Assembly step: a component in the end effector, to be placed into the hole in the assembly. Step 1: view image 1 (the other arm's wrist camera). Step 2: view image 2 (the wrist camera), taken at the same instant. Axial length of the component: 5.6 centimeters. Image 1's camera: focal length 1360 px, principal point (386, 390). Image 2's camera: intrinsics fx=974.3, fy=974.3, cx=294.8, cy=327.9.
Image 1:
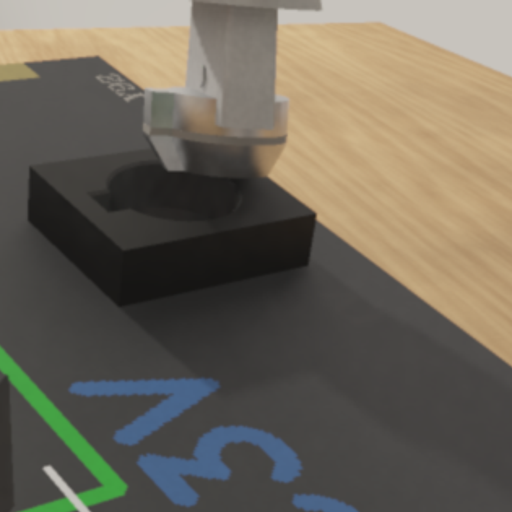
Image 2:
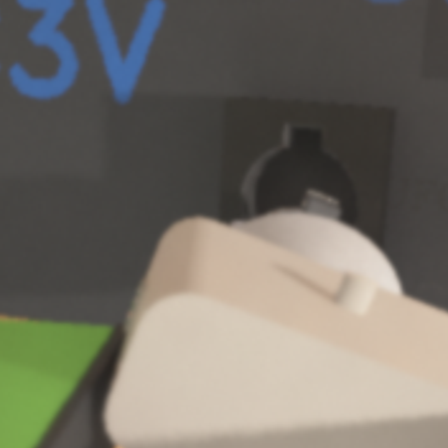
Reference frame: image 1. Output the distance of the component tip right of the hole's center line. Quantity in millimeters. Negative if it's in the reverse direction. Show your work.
Tip at (224, 170), hole at (174, 189)
Gap along the axis ≈ 1.8 mm
Pushed straight in, it lands at (222, 183)
Its miss has a component of 46.8 px right
Scale that way ≈ 7.98 px/mm
Offset = 46.8 / 7.98 = 5.9 mm
So: 5.9
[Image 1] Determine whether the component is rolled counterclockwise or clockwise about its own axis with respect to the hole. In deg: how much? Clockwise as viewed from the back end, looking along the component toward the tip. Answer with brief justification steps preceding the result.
Across its tip, its midline runs from (172, 168) to (274, 172)
Matched to the hole, that would run from (179, 171) to (266, 169)
So it's rolled about 20° clockwise
So: clockwise, 20°
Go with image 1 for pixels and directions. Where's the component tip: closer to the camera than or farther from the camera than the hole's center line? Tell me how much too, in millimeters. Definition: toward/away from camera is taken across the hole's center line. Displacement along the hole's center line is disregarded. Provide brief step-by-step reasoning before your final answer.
Image 1: tip at (224, 170), hole at (174, 189)
Image 2: tip at (291, 255), hole at (299, 204)
Let g be the gap along the axis, d the offset away from image 1's camera, and s the offset to the right in image 1
s ≈ 5.9 mm
In image 1 it looks 3.2 mm out along the axis: 0.9 g + 0.43 d - 0.01 s = 3.2
In image 2 it looks 5.9 mm across the axis (down is positive): 0.91 d + 0.41 s = 5.9
Solving: g = 1.8 mm, d = 3.8 mm
So: farther, 3.8 mm
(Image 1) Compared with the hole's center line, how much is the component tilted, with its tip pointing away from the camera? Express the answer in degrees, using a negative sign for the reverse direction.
-16
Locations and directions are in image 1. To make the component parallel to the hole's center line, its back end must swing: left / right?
right
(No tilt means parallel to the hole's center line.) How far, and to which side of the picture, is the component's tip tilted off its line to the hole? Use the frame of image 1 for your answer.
4° to the right
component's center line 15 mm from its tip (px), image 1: (230, 49)
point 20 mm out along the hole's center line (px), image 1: (190, 35)
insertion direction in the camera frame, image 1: [-0.18, 0.82, 0.54]
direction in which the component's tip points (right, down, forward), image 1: [-0.09, 0.95, 0.29]
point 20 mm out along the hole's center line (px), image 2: (266, 220)
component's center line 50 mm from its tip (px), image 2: (321, 407)
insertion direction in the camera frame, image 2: [0.20, -0.22, 0.95]
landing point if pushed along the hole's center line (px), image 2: (293, 253)
